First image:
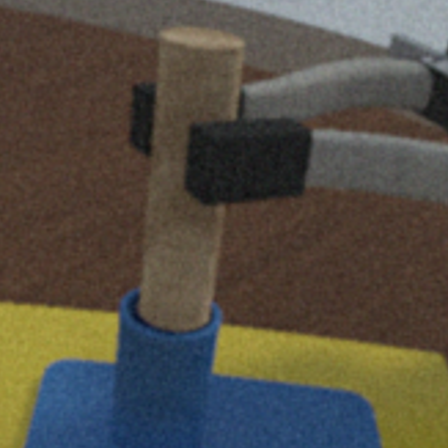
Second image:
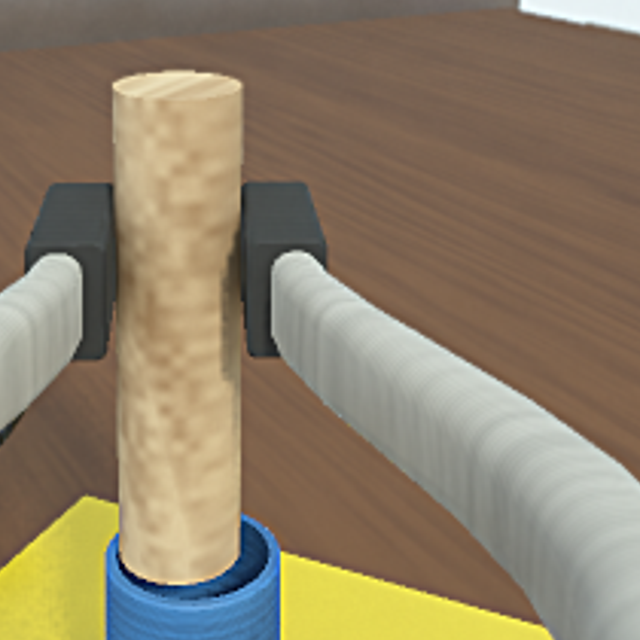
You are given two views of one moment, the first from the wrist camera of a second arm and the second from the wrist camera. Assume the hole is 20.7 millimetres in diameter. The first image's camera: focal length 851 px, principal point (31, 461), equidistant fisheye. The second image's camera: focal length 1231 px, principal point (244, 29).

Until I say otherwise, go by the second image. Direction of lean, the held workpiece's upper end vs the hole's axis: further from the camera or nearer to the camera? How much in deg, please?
0°

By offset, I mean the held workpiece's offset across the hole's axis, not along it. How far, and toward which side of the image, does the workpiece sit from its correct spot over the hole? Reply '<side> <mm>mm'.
left 1.8mm

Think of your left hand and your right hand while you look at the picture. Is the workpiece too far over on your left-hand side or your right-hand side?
It's too far over on the left-hand side.
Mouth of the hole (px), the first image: (170, 309)
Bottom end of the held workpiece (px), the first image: (174, 311)
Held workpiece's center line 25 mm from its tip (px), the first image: (185, 213)
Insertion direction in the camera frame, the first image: [0.00, 0.74, 0.68]
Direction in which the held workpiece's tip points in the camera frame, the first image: [0.00, 0.74, 0.68]
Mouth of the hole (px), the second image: (193, 552)
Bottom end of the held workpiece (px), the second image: (179, 547)
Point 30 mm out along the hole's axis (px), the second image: (192, 343)
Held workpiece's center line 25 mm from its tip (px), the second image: (178, 375)
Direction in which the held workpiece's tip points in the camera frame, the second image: [0.00, 0.98, 0.17]
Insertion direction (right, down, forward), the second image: [-0.01, 0.99, 0.17]
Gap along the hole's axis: 0.6 mm
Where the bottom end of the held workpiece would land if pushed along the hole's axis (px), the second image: (179, 552)
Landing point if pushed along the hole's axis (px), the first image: (173, 313)
